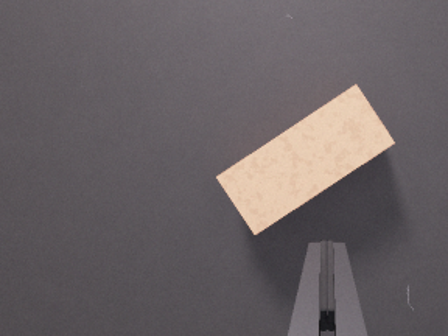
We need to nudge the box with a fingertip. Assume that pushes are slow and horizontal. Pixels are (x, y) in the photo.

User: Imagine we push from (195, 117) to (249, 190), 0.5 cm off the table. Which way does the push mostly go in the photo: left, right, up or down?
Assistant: down

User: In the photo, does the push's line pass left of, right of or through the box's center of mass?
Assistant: Left of it

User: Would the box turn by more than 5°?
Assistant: Yes.
